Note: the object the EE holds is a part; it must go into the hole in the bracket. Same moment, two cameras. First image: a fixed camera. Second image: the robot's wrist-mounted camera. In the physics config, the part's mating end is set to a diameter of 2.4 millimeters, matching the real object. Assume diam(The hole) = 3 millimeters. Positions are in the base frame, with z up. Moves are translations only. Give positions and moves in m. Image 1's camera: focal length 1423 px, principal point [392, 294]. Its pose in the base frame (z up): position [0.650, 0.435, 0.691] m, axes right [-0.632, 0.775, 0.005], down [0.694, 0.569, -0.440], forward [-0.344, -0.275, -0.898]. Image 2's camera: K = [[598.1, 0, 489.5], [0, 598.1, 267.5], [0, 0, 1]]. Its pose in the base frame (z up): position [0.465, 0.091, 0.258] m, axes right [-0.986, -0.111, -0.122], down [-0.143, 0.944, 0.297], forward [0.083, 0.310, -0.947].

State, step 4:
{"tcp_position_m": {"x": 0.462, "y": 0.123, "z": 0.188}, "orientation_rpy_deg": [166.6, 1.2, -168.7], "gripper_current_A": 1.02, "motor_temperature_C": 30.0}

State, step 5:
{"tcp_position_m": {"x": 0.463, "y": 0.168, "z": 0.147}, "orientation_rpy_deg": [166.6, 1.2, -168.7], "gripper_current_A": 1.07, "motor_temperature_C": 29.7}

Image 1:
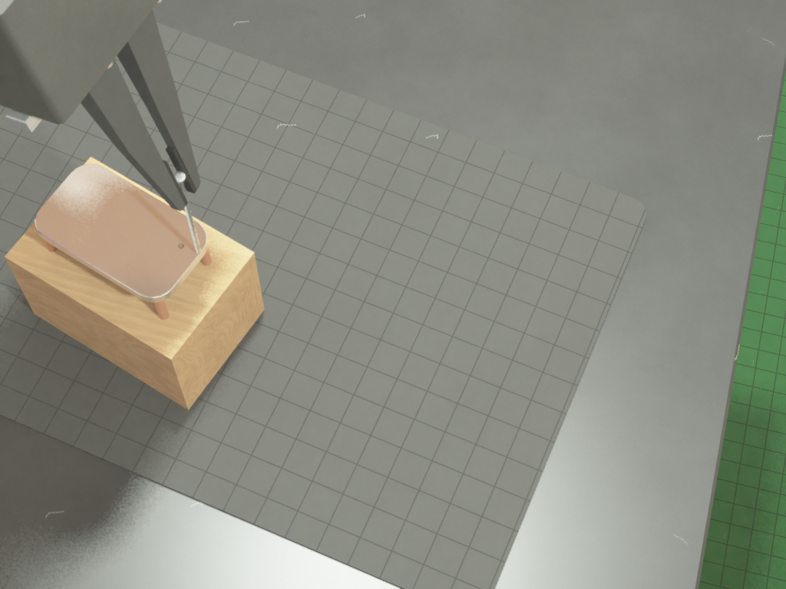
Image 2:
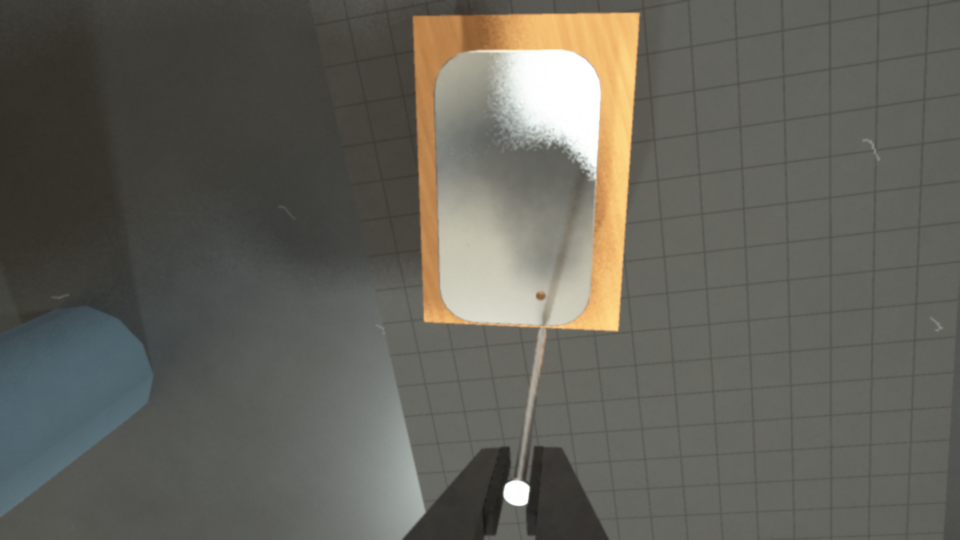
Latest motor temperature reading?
29.7 C
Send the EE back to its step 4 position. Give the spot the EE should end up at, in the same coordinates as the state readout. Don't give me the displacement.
{"x": 0.462, "y": 0.123, "z": 0.188}
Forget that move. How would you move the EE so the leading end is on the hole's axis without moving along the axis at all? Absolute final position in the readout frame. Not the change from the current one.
{"x": 0.465, "y": 0.158, "z": 0.147}
